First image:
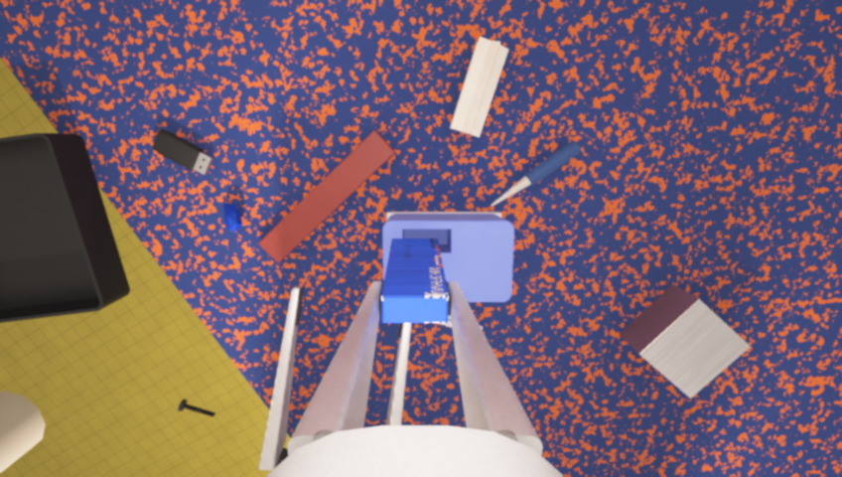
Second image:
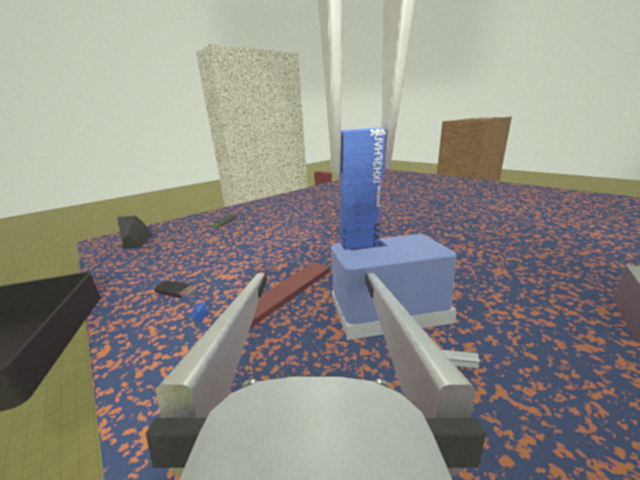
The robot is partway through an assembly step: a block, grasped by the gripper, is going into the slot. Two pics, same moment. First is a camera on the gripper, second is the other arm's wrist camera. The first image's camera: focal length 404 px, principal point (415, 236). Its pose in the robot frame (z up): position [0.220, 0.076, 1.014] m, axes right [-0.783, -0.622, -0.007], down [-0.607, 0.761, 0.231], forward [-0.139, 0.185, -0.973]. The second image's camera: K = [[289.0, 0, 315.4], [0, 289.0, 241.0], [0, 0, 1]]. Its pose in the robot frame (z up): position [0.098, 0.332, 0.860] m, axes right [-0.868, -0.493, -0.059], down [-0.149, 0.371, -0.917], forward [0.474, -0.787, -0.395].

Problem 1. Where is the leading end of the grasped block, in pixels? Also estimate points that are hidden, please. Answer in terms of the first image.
(415, 248)
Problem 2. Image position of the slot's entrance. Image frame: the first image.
(426, 240)
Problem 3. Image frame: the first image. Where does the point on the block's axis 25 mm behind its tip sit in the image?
(415, 261)
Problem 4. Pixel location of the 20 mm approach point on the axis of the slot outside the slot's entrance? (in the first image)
(427, 246)
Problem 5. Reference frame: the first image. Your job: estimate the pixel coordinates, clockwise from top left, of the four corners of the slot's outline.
(402, 228), (451, 228), (451, 252), (402, 252)
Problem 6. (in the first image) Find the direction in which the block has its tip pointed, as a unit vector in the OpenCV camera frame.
[0.00, -0.28, 0.96]
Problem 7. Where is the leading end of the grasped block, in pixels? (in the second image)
(359, 245)
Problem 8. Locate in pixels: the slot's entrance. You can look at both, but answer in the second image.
(366, 245)
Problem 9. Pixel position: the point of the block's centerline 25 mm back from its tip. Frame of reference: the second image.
(359, 216)
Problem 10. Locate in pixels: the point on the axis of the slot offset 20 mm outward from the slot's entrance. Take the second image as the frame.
(366, 222)
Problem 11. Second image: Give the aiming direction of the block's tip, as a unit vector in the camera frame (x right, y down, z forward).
[0.04, 0.90, 0.44]
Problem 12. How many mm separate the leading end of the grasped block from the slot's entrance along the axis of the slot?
2.6 mm
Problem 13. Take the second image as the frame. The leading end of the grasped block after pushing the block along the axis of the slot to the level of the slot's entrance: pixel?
(359, 248)
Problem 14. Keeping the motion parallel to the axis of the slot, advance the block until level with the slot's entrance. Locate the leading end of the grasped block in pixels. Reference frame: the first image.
(415, 247)
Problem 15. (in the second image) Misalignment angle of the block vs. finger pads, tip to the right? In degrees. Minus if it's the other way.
0
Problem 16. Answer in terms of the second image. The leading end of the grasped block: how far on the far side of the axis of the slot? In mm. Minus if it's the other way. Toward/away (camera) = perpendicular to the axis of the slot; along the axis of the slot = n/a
-6.4
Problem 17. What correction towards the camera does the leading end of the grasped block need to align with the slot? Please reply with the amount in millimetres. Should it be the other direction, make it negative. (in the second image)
-6.4
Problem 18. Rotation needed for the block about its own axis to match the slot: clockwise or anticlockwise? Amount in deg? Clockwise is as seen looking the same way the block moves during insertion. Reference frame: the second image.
0°
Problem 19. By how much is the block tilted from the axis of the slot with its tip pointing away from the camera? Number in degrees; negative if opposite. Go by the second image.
7
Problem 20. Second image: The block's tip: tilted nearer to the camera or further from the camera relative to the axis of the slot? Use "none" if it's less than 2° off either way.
Further
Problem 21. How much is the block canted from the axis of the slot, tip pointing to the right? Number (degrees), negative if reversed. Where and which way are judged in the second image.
-2
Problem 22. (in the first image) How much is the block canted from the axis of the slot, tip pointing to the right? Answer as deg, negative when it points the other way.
0
